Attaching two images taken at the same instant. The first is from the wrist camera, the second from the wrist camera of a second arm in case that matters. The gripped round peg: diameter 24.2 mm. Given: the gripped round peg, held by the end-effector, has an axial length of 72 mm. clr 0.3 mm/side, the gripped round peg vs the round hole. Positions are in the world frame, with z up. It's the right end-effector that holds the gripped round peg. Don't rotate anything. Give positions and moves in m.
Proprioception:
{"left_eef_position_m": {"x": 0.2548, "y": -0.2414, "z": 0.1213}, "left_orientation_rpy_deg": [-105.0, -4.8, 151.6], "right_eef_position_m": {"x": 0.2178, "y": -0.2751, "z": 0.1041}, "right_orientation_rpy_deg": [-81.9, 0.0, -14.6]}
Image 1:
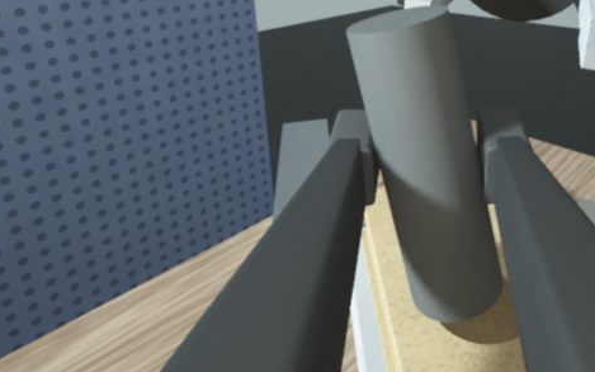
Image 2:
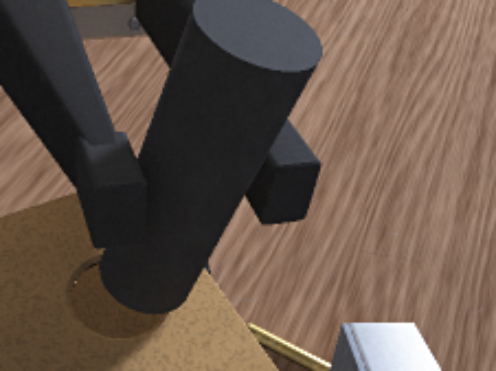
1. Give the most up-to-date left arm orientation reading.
[-105.0, -4.8, 151.6]

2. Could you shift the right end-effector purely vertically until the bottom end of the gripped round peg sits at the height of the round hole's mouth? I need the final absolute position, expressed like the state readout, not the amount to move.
{"x": 0.2178, "y": -0.2751, "z": 0.0984}
